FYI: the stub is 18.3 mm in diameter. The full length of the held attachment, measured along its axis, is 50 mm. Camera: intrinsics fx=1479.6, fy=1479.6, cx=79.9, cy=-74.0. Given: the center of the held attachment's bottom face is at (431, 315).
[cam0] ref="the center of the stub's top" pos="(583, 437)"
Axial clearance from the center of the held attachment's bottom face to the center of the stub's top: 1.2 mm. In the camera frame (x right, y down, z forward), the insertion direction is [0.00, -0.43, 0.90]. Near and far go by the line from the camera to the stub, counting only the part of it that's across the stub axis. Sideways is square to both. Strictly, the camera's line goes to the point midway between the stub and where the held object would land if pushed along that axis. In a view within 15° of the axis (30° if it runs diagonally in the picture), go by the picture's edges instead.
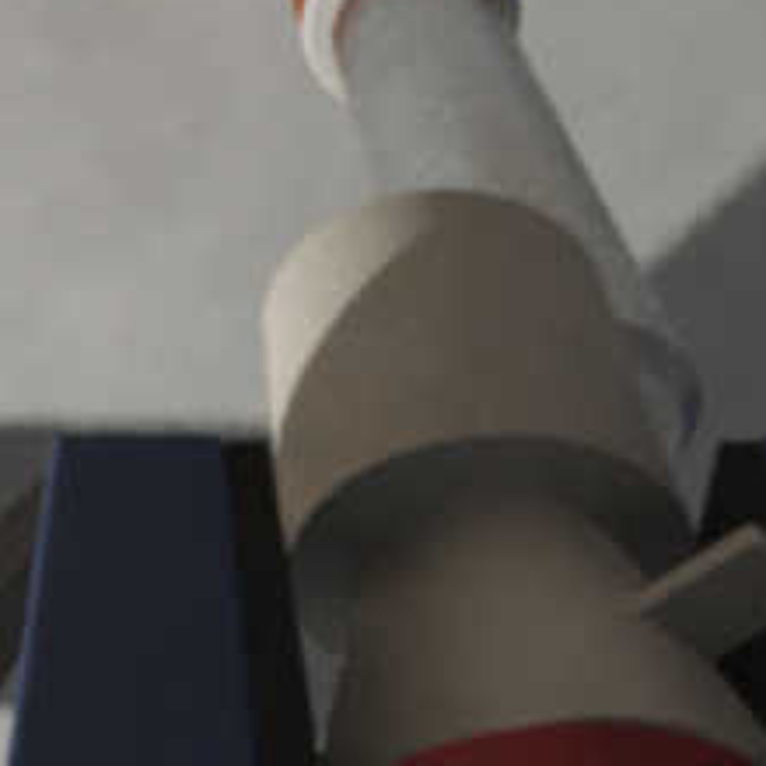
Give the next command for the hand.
Swing the held attachment's back end 4° to the right and 3° nearer to the camera, pivoting on its leading end. Shift the held attachment 7 mm to the right and 16 mm further from the camera. Then slide it straight on.
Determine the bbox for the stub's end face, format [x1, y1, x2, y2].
[485, 361, 683, 509]
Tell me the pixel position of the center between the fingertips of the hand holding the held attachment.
(472, 565)
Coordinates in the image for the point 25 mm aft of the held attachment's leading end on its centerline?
(506, 655)
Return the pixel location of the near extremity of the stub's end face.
(558, 366)
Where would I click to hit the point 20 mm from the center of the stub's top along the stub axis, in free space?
(685, 684)
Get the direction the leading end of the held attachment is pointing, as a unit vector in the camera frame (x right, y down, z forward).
[0.05, -0.50, 0.87]
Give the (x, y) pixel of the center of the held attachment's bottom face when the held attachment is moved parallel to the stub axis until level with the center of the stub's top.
(428, 304)
